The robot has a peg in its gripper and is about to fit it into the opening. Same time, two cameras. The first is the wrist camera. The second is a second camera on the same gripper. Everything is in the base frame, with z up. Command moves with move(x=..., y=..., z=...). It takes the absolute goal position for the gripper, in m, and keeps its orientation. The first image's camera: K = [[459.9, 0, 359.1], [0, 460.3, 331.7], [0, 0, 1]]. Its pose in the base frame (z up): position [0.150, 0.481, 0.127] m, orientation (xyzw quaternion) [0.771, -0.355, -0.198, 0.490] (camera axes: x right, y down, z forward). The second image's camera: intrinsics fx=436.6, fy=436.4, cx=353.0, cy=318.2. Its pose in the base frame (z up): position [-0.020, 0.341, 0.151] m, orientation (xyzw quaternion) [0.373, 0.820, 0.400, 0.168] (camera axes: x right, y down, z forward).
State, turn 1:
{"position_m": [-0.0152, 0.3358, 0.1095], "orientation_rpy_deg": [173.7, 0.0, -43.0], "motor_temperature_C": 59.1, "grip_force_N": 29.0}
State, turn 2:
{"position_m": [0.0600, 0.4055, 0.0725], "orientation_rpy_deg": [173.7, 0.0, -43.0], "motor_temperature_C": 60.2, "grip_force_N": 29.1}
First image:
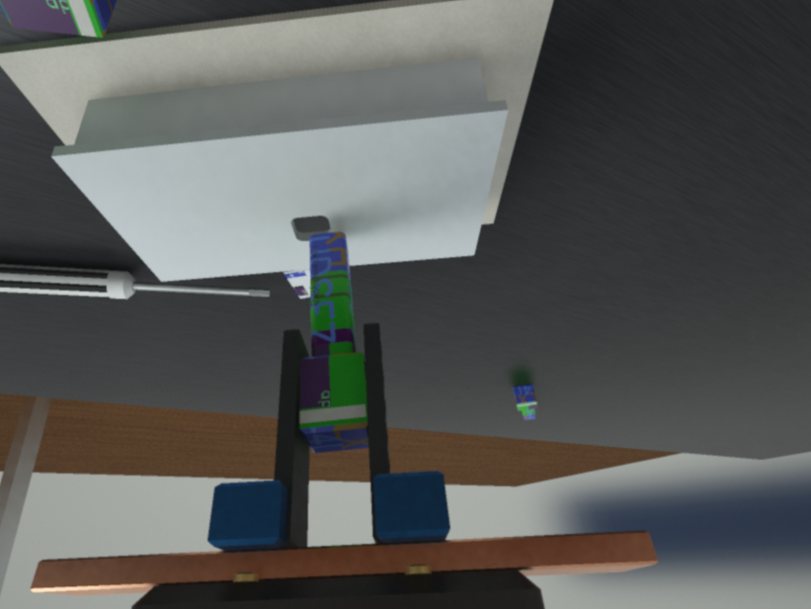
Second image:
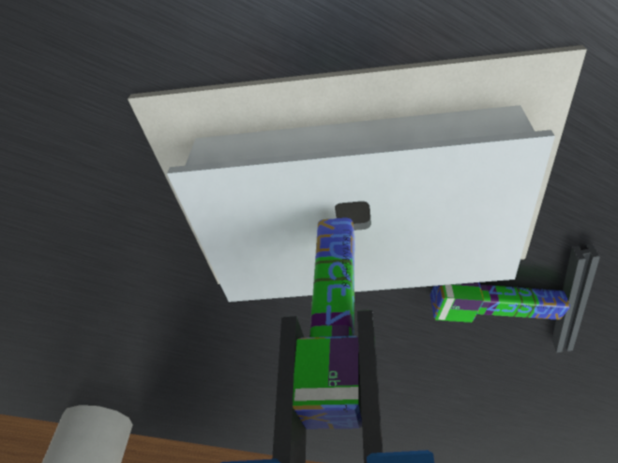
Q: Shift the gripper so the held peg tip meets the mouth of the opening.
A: move(x=0.0561, y=0.4096, z=0.0659)

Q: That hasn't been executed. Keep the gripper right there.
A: move(x=0.0600, y=0.4055, z=0.0725)

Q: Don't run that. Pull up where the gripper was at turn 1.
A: [-0.0152, 0.3358, 0.1095]
